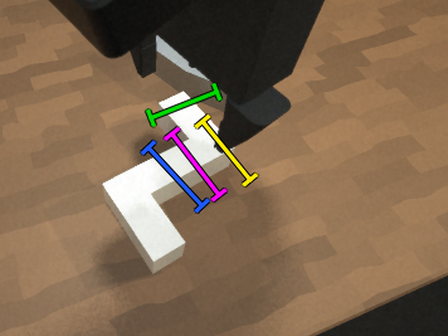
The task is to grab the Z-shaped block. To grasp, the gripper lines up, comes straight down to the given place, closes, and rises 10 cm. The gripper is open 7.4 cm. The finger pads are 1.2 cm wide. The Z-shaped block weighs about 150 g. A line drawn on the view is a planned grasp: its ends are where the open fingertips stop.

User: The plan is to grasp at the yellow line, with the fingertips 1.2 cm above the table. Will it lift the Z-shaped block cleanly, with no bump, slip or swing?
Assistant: No.
